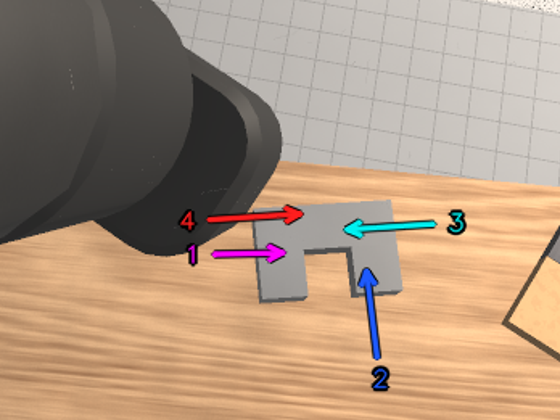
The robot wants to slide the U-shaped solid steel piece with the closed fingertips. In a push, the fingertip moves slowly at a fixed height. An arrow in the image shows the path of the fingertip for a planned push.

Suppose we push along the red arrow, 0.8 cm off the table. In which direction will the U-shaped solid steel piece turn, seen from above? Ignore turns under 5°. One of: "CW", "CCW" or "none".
CW
